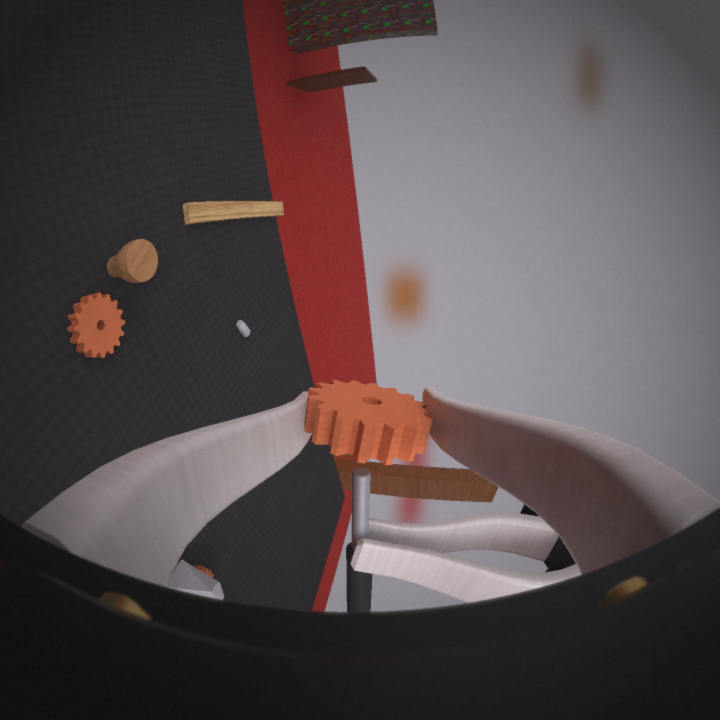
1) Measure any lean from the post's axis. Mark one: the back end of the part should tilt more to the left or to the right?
left

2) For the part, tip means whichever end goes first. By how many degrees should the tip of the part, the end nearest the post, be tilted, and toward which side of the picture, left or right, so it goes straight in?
9° to the right

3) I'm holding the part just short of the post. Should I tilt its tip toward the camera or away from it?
Toward the camera.

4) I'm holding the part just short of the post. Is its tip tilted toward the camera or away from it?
Away from the camera.

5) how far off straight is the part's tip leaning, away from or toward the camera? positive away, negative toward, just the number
+6°

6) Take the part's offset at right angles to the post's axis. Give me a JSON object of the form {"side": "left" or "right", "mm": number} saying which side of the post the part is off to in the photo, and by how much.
{"side": "right", "mm": 1}

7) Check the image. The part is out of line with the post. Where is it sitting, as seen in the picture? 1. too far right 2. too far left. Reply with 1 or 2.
1
